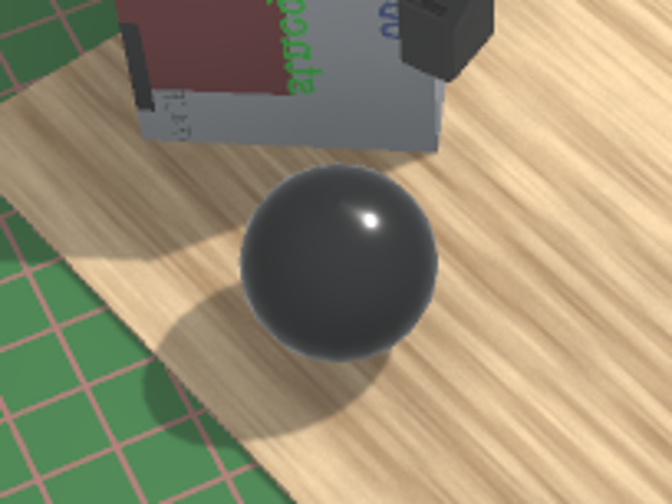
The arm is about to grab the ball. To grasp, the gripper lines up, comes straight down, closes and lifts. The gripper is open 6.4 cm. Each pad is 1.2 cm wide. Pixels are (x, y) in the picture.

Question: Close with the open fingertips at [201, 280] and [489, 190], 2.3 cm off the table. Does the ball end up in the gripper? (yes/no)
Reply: yes
